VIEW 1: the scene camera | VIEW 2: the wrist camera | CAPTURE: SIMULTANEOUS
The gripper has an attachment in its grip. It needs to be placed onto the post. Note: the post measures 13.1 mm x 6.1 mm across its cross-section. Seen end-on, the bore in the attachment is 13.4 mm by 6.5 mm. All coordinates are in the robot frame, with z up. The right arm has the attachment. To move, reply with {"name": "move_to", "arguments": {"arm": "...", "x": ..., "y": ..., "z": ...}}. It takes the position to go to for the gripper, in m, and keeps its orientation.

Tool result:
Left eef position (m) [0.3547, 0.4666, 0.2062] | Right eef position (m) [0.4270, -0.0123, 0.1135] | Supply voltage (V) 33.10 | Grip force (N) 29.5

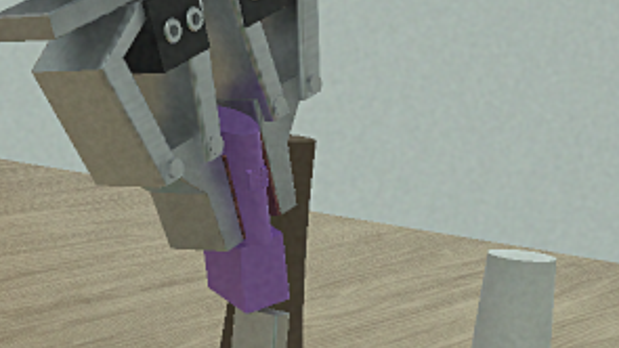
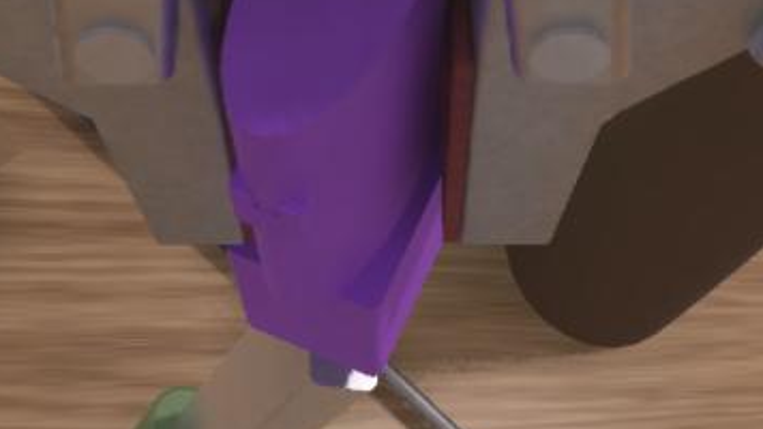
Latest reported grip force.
29.5 N

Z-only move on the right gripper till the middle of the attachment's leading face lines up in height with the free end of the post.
{"name": "move_to", "arguments": {"arm": "right", "x": 0.4270, "y": -0.0123, "z": 0.1103}}
